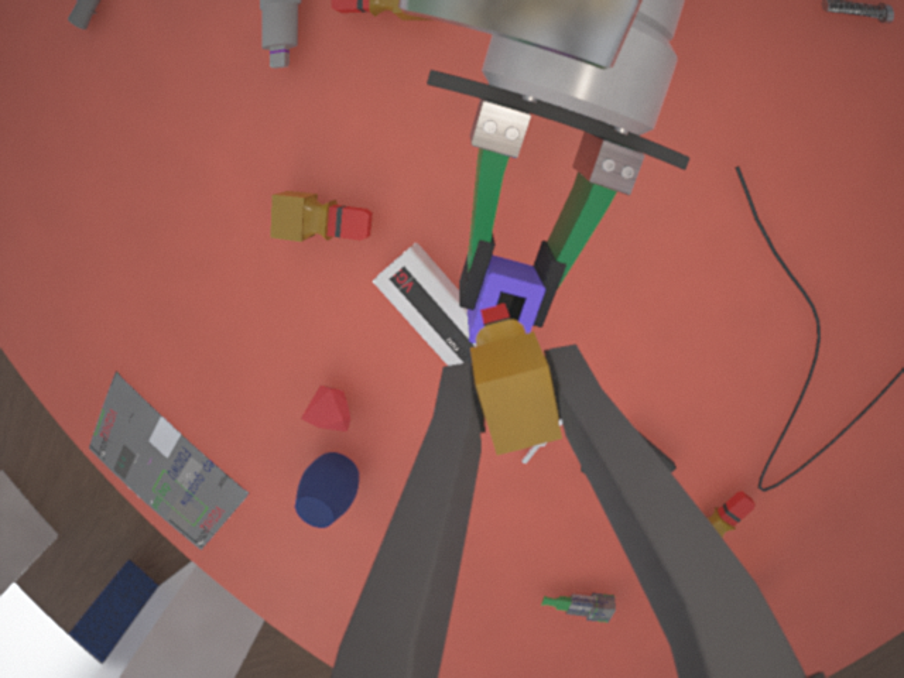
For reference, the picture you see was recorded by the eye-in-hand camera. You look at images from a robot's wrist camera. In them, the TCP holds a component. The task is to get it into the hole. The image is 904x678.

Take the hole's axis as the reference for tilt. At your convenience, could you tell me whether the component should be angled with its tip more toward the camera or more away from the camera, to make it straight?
Away
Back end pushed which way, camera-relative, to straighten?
Toward the camera.
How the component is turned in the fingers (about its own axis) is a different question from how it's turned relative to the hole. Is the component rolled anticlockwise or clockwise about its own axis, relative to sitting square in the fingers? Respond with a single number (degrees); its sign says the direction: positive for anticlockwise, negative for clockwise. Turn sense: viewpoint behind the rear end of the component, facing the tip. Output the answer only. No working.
3.8
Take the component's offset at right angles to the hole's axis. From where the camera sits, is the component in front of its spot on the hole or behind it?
in front
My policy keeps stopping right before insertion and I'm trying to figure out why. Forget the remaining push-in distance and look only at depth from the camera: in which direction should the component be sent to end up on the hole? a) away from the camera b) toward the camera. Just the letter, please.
a
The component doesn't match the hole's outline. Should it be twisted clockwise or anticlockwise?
clockwise
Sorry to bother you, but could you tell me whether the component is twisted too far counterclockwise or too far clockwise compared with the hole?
Counterclockwise
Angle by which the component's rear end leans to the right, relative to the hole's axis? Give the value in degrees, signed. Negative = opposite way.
1.5
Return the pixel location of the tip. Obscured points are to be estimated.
(496, 322)
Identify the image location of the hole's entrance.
(506, 315)
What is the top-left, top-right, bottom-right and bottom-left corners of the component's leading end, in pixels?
(482, 309), (501, 304), (509, 335), (491, 340)
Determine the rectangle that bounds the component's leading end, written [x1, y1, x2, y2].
[482, 304, 509, 340]
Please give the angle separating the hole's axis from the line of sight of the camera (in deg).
23.8
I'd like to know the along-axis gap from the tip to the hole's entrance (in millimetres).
18.8
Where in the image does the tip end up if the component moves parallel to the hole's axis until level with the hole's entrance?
(492, 303)
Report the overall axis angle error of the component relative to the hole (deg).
2.7
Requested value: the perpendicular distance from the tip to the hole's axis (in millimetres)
7.8
